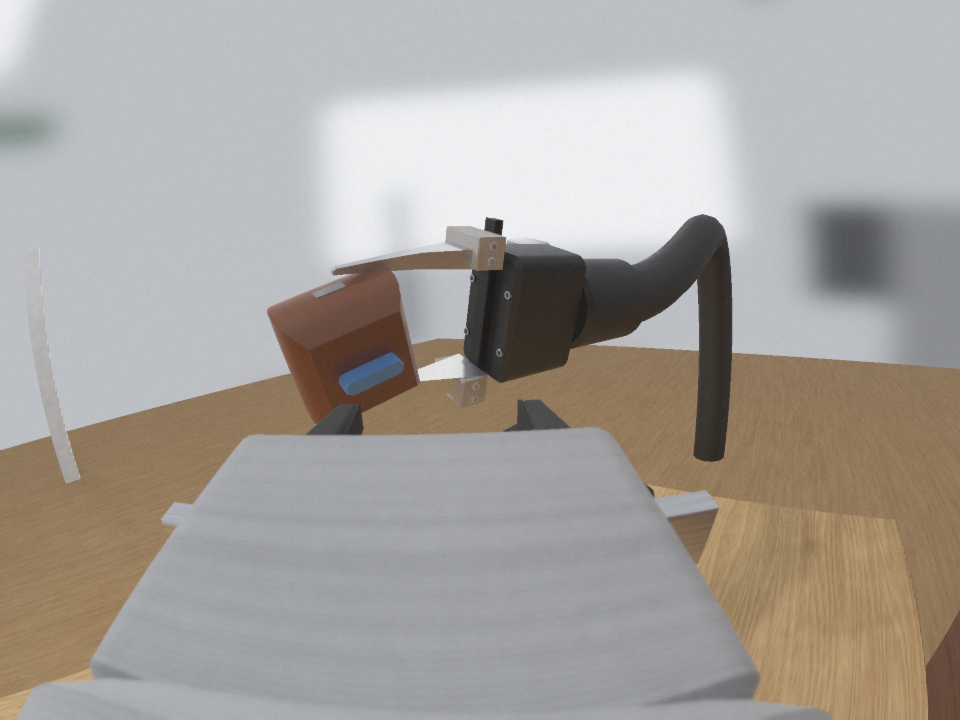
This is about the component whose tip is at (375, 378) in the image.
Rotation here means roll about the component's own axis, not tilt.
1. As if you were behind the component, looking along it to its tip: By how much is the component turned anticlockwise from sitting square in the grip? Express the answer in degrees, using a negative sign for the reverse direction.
-15
